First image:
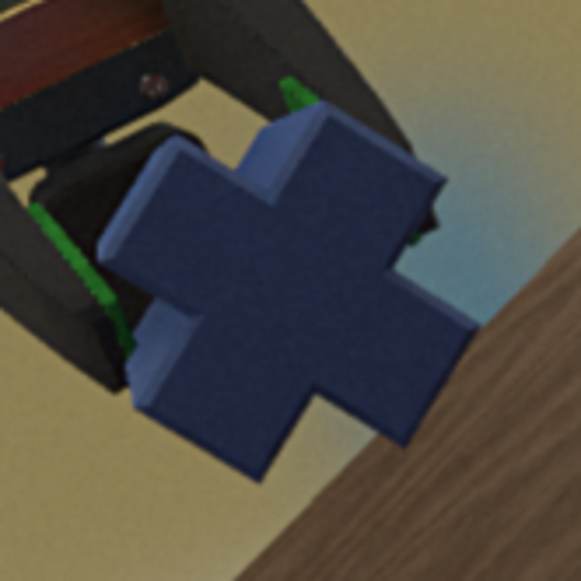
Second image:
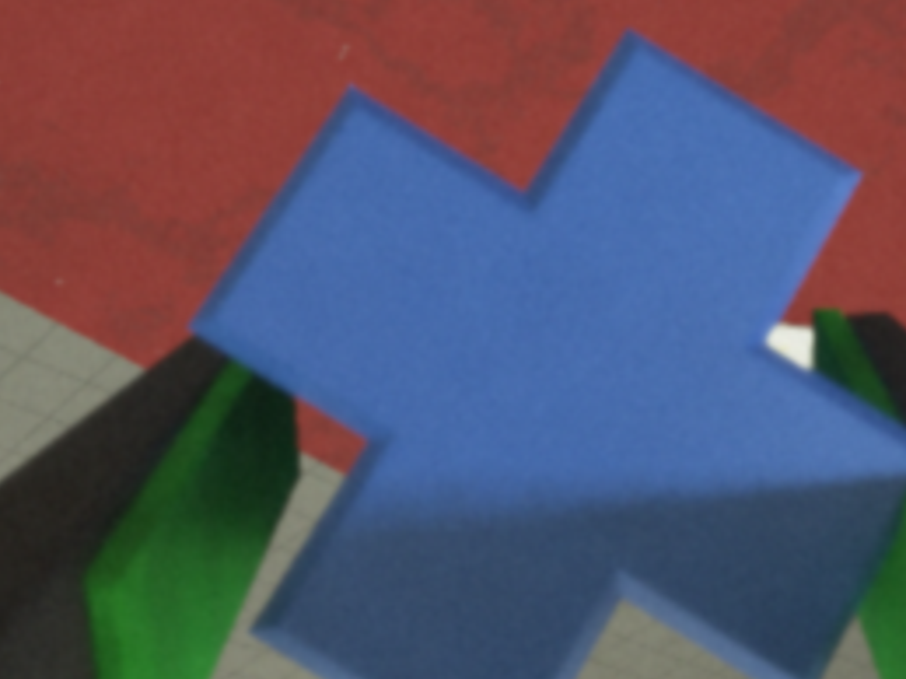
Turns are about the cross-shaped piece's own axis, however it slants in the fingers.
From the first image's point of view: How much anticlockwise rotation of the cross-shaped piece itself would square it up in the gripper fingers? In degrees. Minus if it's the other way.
-32
